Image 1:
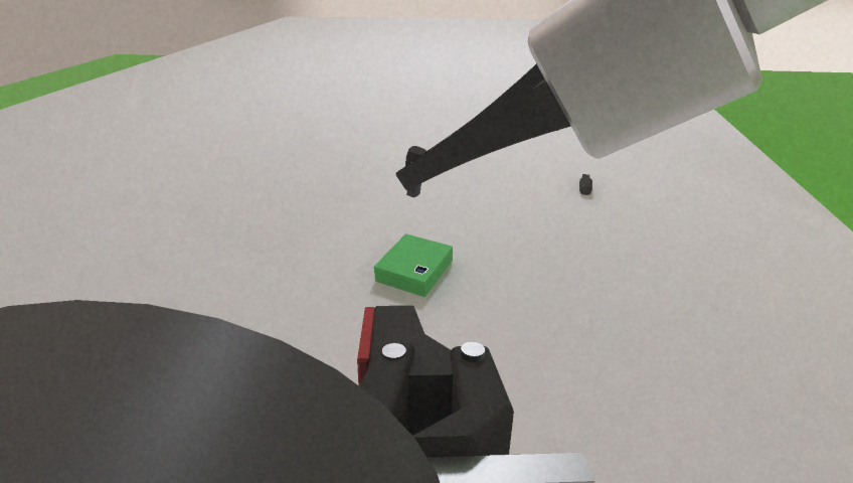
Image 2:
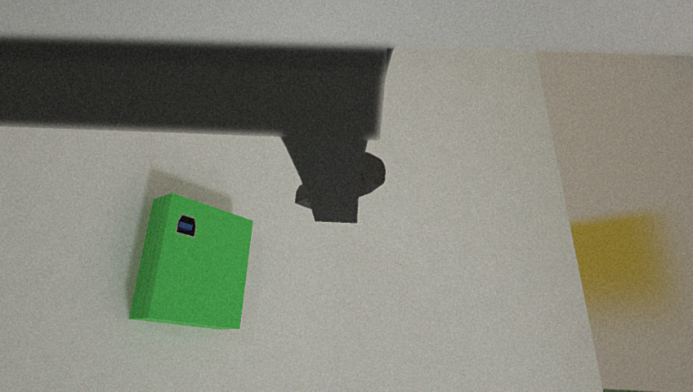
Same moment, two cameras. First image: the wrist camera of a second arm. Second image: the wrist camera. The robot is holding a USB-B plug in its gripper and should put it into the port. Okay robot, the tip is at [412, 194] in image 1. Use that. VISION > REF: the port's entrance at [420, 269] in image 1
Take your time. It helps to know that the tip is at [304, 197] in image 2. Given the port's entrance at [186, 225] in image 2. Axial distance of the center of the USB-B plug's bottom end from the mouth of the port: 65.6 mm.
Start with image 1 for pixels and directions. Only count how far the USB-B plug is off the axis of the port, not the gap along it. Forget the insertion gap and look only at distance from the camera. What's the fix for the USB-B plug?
Move it toward the camera.

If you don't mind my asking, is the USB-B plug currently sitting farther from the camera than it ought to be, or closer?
farther

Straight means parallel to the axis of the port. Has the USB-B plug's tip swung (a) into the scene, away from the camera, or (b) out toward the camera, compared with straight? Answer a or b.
a

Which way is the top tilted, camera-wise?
Toward the camera.

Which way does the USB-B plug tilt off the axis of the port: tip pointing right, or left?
Left

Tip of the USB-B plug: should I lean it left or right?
Right.
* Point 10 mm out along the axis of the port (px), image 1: [420, 259]
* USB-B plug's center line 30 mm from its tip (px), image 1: [416, 155]
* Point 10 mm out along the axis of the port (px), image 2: [200, 221]
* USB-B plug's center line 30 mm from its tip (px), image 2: [363, 172]
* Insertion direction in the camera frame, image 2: [-0.78, 0.19, 0.59]
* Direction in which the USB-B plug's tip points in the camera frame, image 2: [-0.68, 0.26, 0.69]
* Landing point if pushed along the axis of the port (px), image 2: [195, 225]
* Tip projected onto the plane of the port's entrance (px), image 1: [415, 269]
